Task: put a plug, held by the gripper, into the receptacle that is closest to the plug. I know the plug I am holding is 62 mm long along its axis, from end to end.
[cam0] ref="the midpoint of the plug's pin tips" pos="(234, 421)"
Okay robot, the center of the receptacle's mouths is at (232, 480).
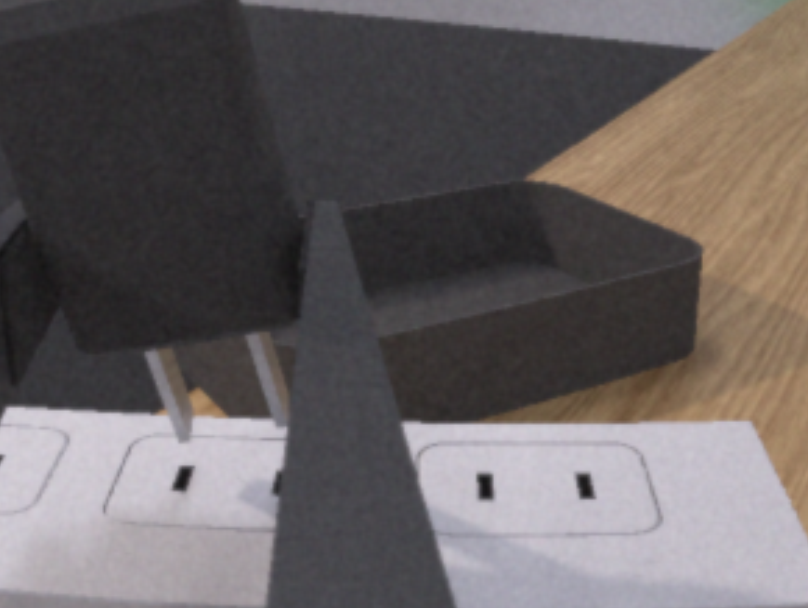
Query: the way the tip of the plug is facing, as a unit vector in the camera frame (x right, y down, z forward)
[0.20, 0.88, 0.44]

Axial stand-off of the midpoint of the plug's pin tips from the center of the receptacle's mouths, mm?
7 mm

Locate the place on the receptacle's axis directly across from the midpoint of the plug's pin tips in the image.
(230, 434)

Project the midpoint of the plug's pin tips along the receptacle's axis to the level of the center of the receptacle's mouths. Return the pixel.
(236, 466)

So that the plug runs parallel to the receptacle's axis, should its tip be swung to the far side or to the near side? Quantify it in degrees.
Near side, 12.5 deg

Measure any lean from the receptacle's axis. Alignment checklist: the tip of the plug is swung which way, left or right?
right

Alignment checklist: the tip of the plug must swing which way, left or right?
left

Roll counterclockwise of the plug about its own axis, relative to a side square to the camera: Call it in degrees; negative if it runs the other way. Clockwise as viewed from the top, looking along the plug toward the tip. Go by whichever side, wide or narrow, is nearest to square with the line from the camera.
-15.3

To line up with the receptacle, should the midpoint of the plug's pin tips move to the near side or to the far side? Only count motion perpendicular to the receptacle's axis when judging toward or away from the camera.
Near side

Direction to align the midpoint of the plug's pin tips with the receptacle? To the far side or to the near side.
Near side

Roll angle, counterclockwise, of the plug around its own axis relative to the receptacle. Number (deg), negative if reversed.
2.5
